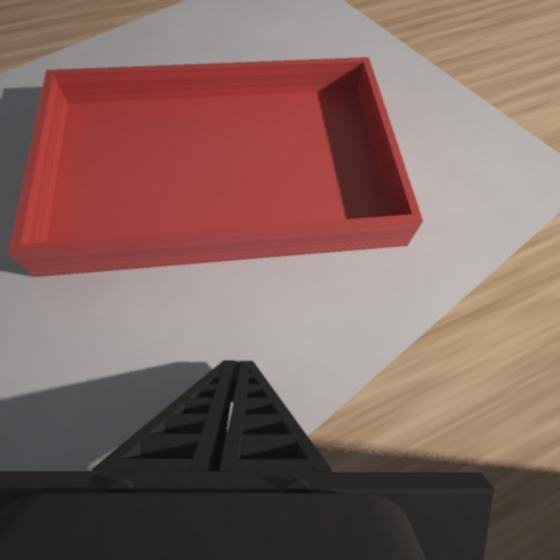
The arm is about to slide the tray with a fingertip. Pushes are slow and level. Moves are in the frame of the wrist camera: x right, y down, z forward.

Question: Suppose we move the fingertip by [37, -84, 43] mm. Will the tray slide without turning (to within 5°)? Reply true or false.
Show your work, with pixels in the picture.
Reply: The push goes from [238, 370] to [321, 182].
In the picture, it goes mostly up.
The center of mass is at [221, 161]. Projected to the push's height, it's at [220, 154].
The push's line passes right of the center of mass.
Pushing up, right of the center of mass, turns it counterclockwise.
Answer: false

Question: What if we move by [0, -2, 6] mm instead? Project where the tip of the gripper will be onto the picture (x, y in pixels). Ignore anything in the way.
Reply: [239, 363]
